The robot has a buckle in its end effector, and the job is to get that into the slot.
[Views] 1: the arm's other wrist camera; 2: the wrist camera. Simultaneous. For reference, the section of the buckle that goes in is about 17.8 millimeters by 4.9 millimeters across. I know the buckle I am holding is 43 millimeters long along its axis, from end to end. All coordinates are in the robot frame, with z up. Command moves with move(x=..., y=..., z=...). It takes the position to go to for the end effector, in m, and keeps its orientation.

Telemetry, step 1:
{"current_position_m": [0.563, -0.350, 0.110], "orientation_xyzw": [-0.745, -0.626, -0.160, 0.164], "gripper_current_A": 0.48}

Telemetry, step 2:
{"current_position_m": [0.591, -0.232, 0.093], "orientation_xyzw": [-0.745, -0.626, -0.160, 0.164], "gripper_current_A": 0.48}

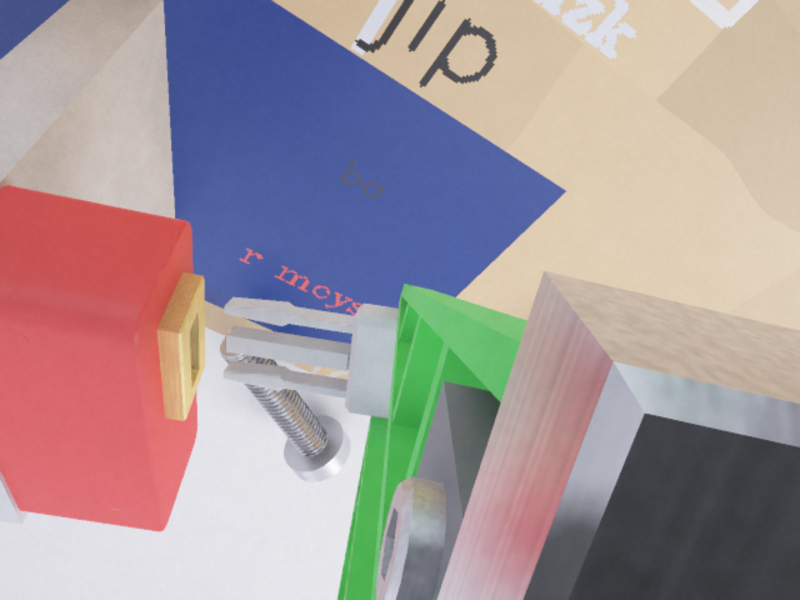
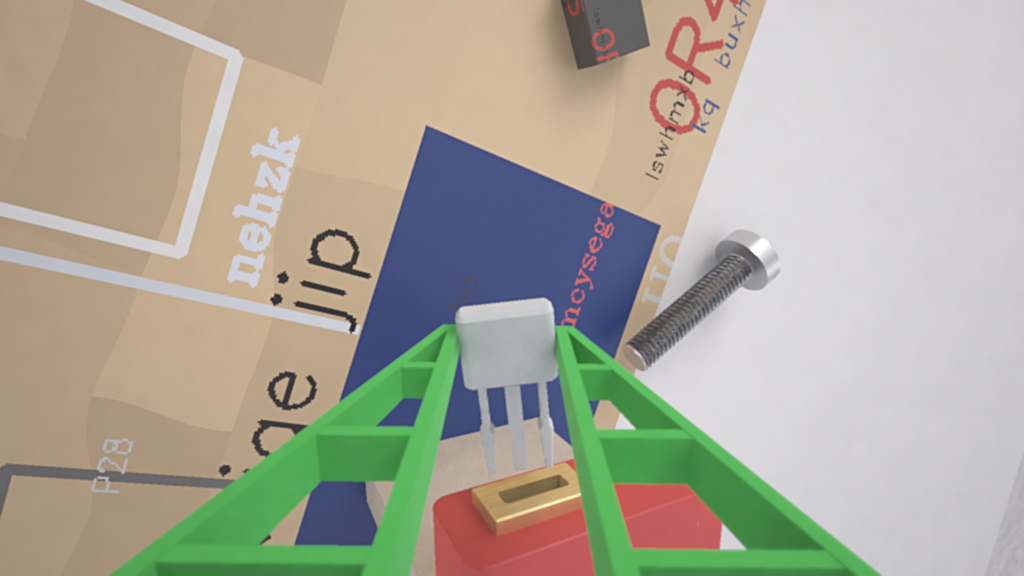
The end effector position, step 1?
[0.563, -0.350, 0.110]

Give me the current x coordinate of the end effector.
0.591 m
